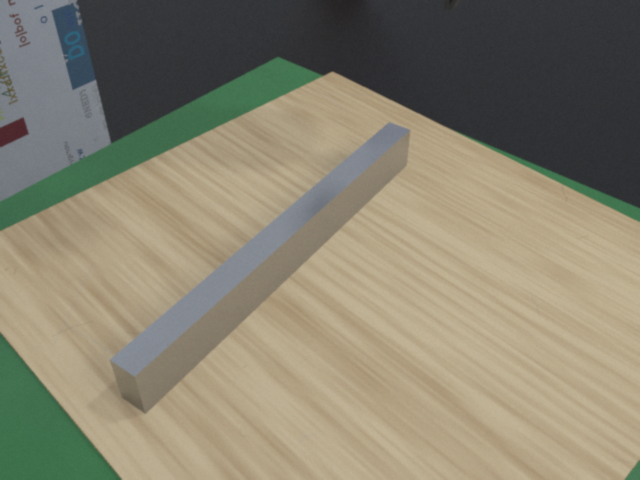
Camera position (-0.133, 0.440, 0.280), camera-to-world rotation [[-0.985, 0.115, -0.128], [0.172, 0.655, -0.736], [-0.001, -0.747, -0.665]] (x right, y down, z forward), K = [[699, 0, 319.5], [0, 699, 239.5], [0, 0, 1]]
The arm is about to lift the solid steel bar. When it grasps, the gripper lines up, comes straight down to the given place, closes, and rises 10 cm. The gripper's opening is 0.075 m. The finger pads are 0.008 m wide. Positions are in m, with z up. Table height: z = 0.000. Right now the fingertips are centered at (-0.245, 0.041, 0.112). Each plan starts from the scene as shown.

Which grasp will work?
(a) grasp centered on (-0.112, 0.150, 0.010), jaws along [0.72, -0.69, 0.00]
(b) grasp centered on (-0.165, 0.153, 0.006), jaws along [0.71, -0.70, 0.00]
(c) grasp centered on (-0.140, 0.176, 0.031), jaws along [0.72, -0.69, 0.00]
(b)

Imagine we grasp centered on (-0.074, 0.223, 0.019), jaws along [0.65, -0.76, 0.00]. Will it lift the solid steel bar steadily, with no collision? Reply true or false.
false

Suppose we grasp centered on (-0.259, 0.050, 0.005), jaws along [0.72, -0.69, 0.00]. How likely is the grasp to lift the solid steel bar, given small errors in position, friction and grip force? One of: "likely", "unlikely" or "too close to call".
unlikely
